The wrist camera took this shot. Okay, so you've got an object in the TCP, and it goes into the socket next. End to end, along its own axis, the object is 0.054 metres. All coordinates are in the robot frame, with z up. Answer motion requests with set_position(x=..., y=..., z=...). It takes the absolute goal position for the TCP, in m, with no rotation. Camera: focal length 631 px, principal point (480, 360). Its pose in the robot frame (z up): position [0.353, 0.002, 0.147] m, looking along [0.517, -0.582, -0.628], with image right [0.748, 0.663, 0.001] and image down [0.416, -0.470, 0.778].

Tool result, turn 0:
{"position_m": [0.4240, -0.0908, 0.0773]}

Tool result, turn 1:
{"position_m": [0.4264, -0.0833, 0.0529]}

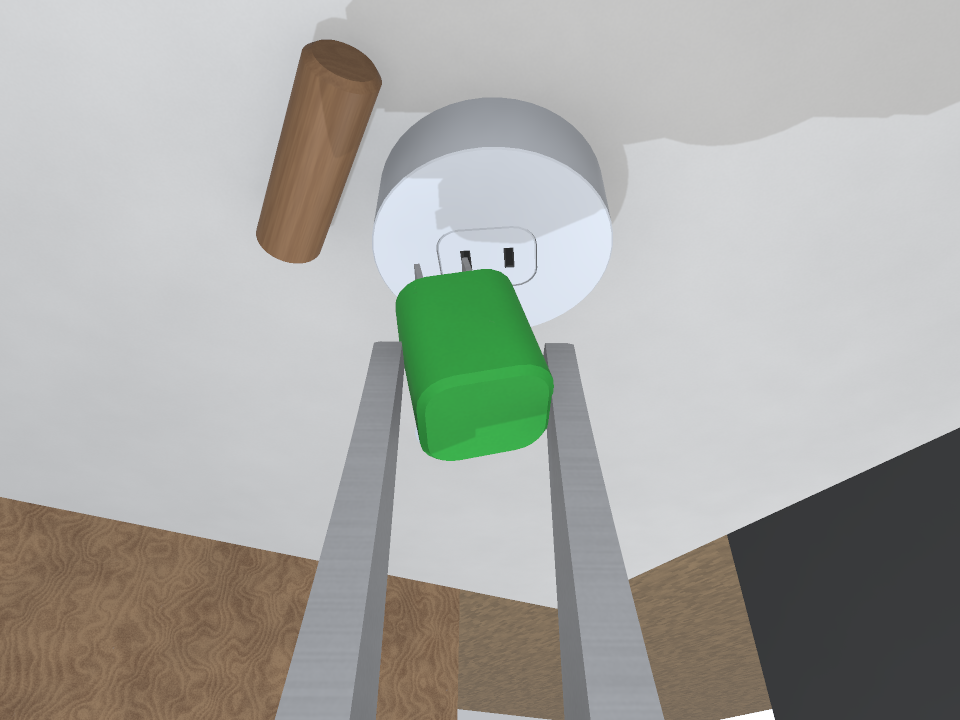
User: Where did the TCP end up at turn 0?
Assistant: [0.4240, -0.0908, 0.0773]

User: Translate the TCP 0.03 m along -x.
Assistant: set_position(x=0.3964, y=-0.0833, z=0.0529)

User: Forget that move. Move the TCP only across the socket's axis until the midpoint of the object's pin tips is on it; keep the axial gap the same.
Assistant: set_position(x=0.4431, y=-0.0831, z=0.0529)
